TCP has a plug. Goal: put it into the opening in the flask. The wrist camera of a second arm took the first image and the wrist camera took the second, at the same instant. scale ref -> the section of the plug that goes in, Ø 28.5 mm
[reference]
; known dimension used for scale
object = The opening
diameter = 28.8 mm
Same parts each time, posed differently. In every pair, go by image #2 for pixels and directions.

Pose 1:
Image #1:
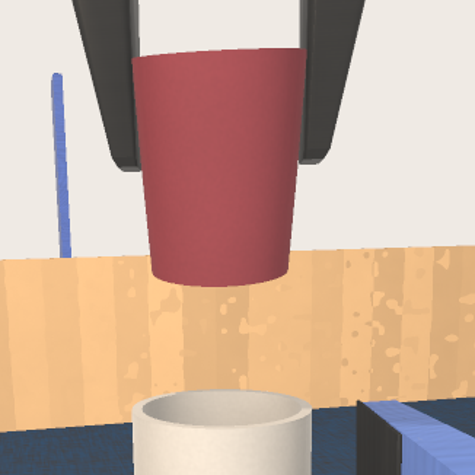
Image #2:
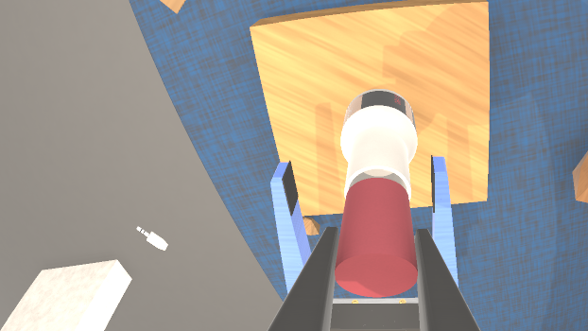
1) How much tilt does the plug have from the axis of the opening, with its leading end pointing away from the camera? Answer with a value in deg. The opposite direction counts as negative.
-12
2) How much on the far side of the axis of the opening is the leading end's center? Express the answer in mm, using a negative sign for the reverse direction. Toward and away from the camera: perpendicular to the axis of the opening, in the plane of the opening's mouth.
-14.2
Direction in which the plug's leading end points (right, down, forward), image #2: [0.00, -0.66, 0.75]

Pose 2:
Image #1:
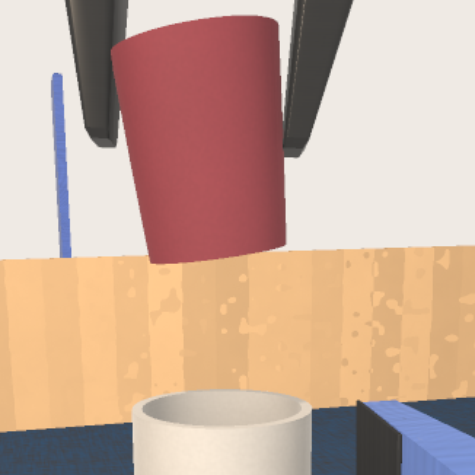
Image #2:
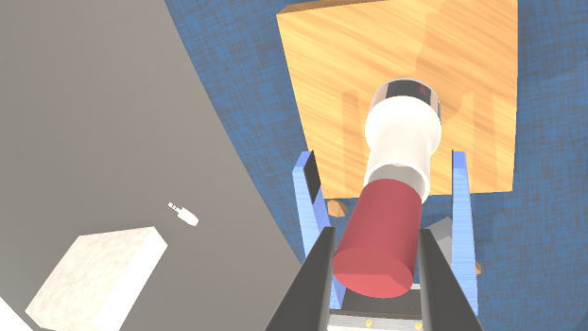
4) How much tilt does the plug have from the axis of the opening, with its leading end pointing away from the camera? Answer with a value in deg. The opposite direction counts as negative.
-5
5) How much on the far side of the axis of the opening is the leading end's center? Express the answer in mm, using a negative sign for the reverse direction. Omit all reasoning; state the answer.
-13.5
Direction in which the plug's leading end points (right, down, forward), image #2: [0.20, -0.61, 0.77]
